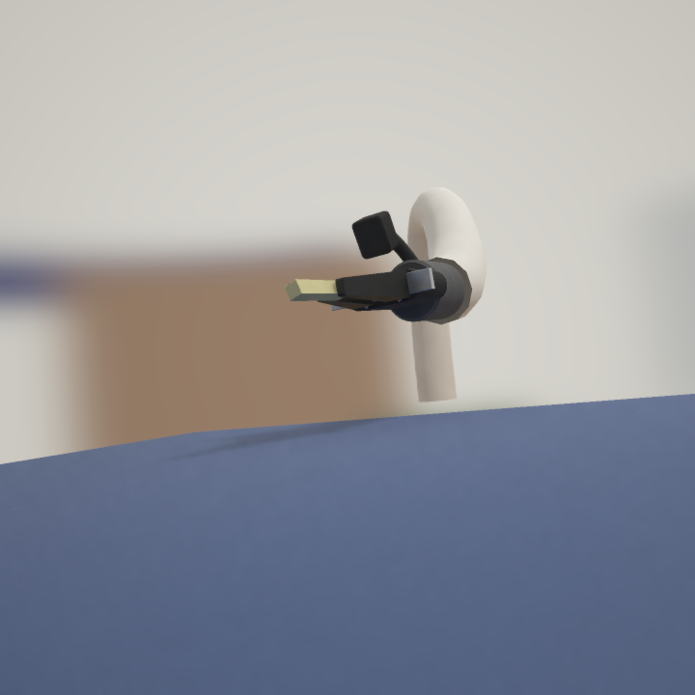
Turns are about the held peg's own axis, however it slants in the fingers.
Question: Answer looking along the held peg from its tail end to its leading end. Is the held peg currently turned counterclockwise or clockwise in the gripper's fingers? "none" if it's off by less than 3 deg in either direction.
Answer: Clockwise
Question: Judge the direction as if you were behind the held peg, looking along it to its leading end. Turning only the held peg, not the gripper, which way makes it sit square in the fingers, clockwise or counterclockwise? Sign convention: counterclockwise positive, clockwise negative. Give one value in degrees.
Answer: 16.9
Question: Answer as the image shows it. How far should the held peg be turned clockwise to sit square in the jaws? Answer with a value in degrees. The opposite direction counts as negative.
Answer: 16.9
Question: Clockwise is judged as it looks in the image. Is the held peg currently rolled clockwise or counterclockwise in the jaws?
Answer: Counterclockwise
